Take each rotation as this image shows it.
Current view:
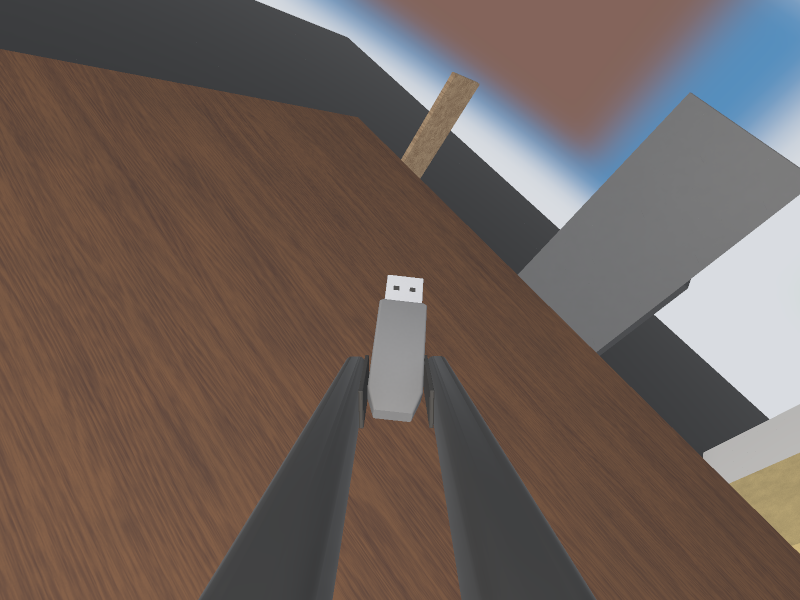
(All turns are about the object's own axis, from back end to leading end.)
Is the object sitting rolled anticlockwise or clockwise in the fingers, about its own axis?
Clockwise
